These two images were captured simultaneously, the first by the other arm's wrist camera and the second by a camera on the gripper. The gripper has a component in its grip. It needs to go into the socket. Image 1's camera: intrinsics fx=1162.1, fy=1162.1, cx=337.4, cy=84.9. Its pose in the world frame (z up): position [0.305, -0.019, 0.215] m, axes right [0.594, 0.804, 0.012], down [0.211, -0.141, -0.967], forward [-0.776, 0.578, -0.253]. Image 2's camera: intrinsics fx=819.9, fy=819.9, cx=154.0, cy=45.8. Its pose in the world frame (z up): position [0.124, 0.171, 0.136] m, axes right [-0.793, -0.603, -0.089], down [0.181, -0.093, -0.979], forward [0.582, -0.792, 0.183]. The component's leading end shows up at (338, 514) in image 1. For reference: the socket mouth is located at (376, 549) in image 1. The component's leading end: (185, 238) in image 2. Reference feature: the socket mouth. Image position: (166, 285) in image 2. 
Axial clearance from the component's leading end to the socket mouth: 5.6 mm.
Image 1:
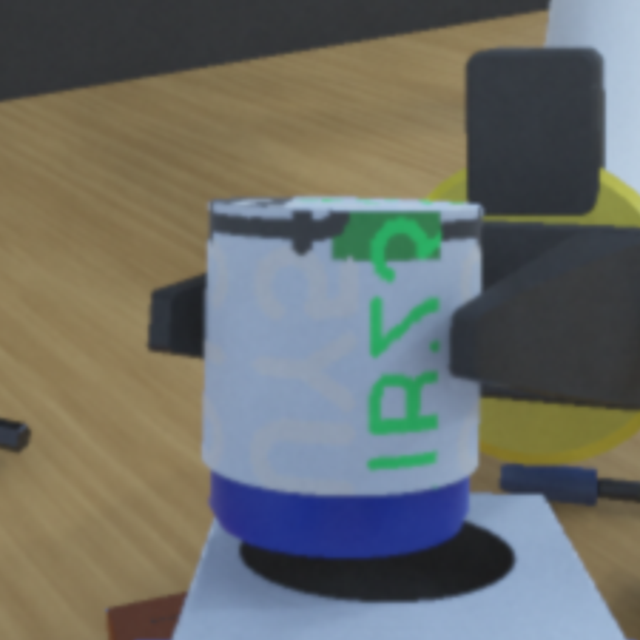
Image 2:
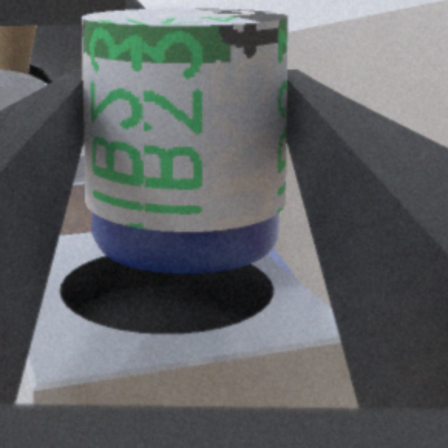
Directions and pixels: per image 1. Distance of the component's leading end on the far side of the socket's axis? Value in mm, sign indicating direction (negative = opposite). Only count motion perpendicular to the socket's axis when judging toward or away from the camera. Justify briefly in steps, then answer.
Image 1: leading end at (338, 514), socket at (376, 549)
Image 2: leading end at (185, 238), socket at (166, 285)
Let g be the gap along the axis, d the offset away from image 1's camera, and s the offset to the right in image 1
s ≈ -4.8 mm
In image 1 it looks 3.7 mm out along the axis: 0.95 g + 0.32 d + 0.01 s = 3.7
In image 2 it looks 7.5 mm out along the axis: 0.92 g - 0.37 d - 0.11 s = 7.5
Solving: g = 5.6 mm, d = -4.9 mm
So: -4.9

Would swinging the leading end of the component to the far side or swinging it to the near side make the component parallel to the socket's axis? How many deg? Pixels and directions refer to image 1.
0°
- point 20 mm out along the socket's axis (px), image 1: (379, 387)
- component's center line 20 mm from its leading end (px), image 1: (342, 348)
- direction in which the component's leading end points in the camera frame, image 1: [-0.02, 1.00, -0.06]
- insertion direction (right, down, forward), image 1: [-0.02, 1.00, -0.05]
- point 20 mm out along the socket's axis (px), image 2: (165, 164)
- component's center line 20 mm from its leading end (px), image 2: (184, 122)
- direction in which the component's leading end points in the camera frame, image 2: [0.01, 0.99, 0.12]
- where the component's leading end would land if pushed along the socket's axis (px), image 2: (185, 270)
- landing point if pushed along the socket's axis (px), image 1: (337, 562)
